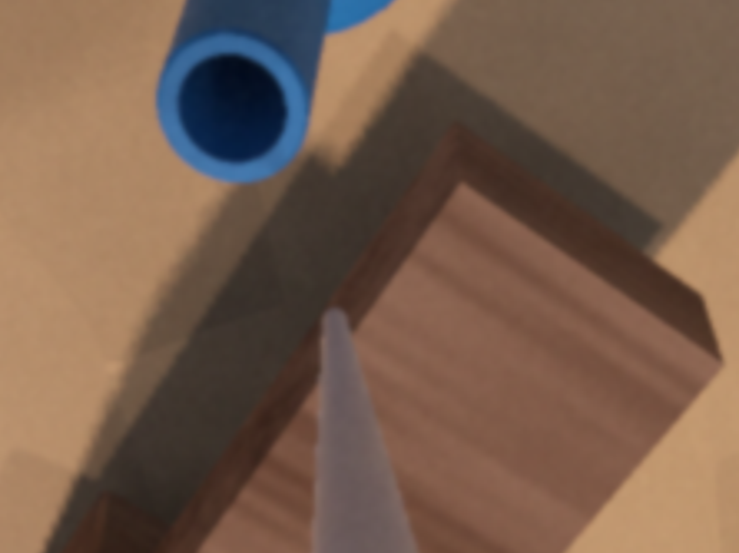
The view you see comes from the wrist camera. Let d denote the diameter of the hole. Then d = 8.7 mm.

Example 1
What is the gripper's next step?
Swing the held object's back end 6 degrees left and 6 degrees away from the camera, pivoting on its tip. Move the held object 10.5 mm left and 4.5 mm toward the camera. Then push it straight in.
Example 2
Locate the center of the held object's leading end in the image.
(334, 319)
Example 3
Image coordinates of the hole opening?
(232, 109)
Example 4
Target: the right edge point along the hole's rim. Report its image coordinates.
(286, 122)
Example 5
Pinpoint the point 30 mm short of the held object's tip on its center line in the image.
(359, 519)
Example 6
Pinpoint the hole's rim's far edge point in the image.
(223, 162)
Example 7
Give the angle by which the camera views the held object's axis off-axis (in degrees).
23 degrees
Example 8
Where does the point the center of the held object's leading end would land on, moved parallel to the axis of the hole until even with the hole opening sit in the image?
(351, 194)
